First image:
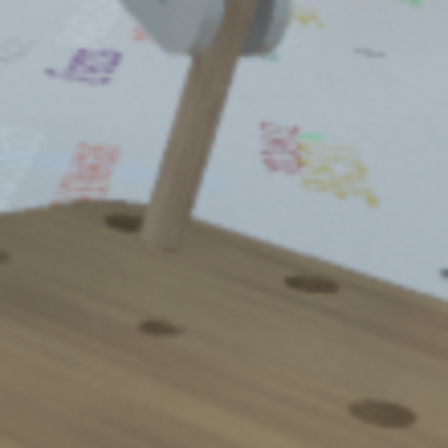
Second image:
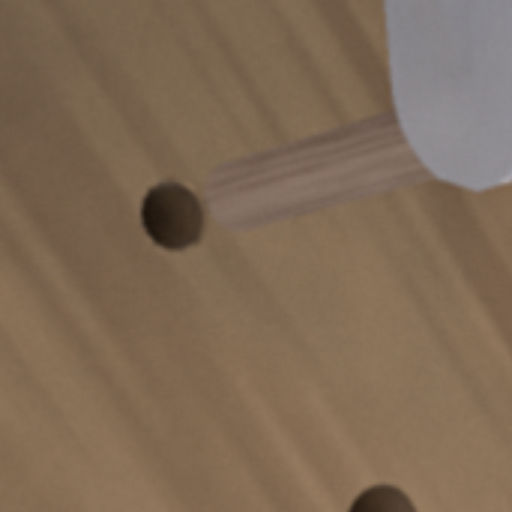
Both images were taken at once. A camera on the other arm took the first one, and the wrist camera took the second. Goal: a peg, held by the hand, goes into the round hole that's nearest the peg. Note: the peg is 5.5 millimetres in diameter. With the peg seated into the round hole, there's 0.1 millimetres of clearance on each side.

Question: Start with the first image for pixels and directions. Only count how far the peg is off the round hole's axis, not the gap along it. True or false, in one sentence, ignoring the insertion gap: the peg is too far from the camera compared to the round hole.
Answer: False, it is not too far from the camera.
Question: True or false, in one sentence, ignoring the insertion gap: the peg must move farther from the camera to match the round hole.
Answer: True, it must move farther from the camera.
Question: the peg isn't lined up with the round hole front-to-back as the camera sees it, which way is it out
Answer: forward, toward the camera
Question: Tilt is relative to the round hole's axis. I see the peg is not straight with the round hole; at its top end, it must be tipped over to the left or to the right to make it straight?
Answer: It must be tipped to the left.
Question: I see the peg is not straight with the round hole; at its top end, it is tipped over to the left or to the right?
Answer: It is tipped to the right.
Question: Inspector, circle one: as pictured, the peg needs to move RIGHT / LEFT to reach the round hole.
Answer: Right
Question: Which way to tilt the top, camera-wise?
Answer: Toward the camera.
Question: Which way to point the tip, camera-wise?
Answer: Away from the camera.
